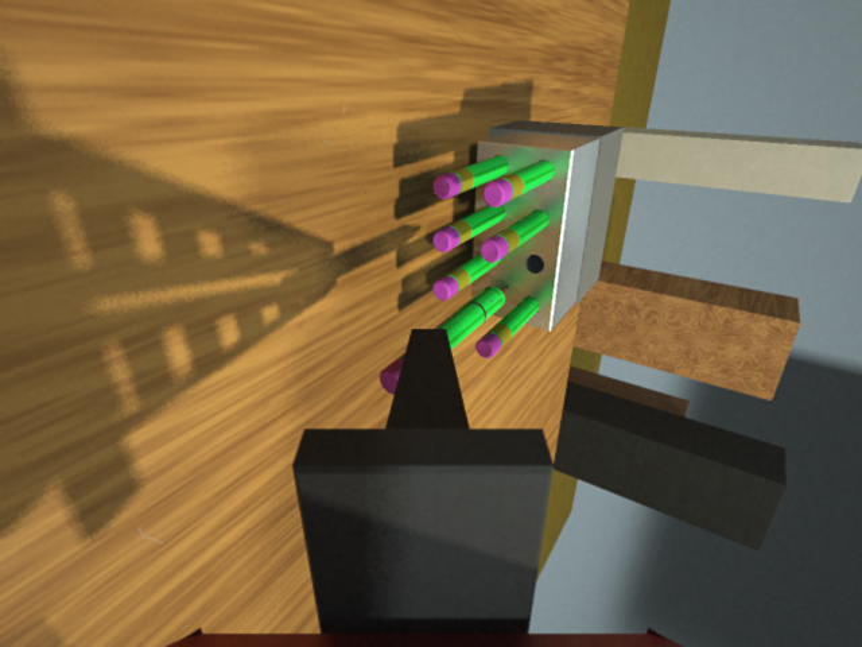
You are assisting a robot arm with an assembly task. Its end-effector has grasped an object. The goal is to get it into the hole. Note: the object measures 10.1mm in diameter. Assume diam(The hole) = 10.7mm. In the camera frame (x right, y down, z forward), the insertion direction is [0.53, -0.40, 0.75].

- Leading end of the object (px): (507, 286)
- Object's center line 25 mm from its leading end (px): (483, 306)
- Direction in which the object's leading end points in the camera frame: [0.53, -0.40, 0.75]
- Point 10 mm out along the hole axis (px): (527, 270)
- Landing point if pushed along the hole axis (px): (538, 261)
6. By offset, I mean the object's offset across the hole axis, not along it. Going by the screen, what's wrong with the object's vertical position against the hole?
It's high
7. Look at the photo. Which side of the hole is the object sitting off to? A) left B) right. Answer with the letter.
B
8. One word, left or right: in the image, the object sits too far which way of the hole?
right
